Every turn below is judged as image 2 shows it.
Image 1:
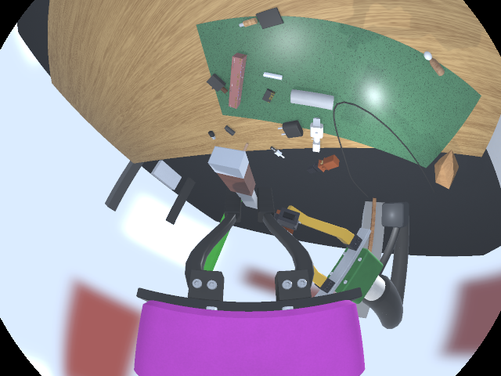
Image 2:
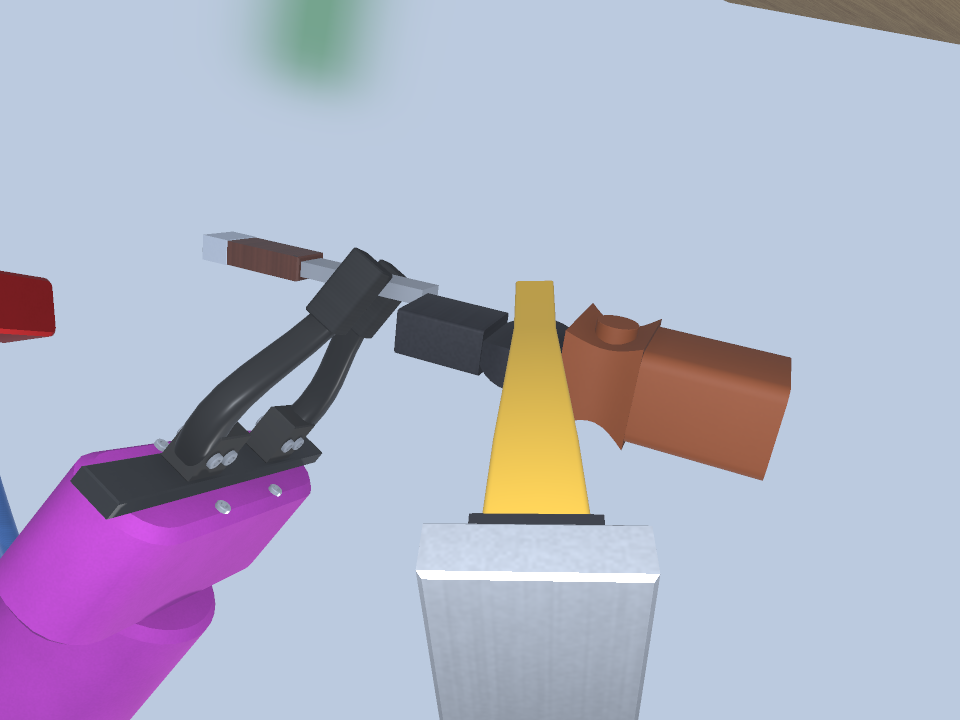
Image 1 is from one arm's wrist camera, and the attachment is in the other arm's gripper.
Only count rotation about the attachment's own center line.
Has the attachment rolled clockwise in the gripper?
yes
